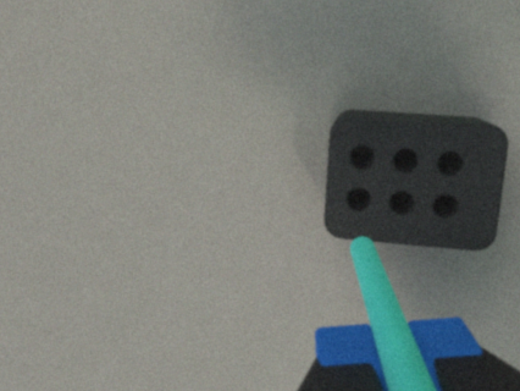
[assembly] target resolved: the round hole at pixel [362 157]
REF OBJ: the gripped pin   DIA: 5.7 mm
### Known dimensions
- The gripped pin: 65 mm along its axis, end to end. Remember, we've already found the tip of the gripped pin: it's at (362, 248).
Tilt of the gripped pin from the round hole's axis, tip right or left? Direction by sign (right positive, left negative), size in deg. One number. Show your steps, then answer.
Tip at (362, 248)
50 mm back along its center line: (400, 358)
If it were straight, that would be at (360, 361)
The difference has a component of 40.2 px right
At about 7.13 px/mm, that's 40.2 / 7.13 = 5.6 mm
Its tail end leans asin(5.6 / 50) = 6° that way, so its tip points left
Answer: -6
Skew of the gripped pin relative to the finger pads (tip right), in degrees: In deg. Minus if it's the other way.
0
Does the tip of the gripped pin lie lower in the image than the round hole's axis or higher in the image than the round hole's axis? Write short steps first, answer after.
Tip at (362, 248), round hole at (362, 157)
Gap along the axis ≈ 51.9 mm
Pushed straight in, it lands at (362, 197)
Its miss has a component of 39.2 px toward the bottom of the picture
Scale that way ≈ 3.01 px/mm
Offset = 39.2 / 3.01 = 13.0 mm
Answer: Lower
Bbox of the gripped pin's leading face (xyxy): [350, 236, 374, 259]
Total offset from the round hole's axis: 13.0 mm
